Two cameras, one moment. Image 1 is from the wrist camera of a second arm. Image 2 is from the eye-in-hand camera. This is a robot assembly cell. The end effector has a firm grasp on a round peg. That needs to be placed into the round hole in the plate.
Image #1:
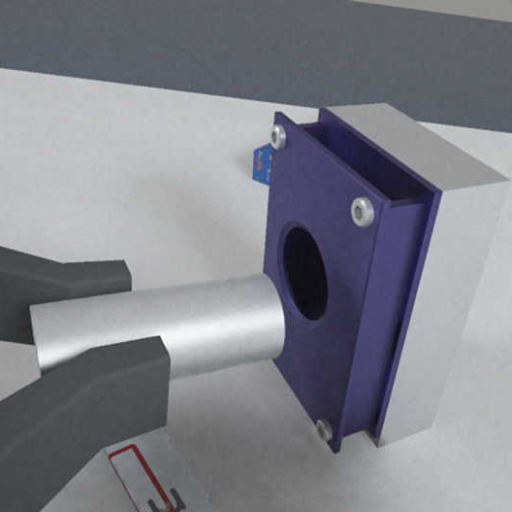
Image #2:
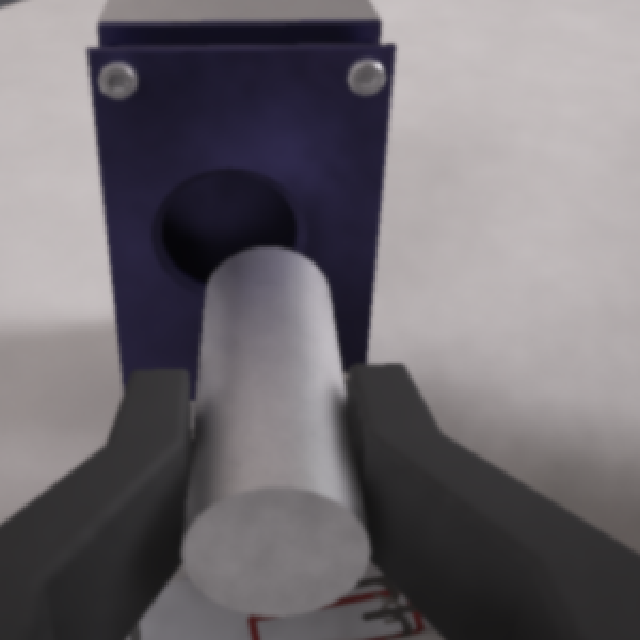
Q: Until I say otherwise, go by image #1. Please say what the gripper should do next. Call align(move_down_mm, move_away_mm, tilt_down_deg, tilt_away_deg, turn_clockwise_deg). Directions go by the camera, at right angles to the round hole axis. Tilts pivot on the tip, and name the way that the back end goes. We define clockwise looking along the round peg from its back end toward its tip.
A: align(-9.4, 1.4, 3, 0, 0)
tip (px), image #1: (266, 315)
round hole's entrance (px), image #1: (300, 274)
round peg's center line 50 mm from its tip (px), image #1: (79, 349)
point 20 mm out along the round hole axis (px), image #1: (238, 288)
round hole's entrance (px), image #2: (229, 237)
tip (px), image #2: (267, 301)
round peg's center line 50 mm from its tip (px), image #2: (274, 499)
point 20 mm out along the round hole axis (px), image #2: (231, 294)
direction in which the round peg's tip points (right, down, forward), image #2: [-0.01, -0.46, 0.89]
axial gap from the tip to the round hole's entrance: 1.41 cm
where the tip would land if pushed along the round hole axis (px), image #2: (263, 261)
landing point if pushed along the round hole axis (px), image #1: (309, 305)
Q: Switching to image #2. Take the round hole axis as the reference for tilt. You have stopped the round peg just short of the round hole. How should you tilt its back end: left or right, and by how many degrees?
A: Right, 2°
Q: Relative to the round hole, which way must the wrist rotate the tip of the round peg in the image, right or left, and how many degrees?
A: Left, 2 degrees
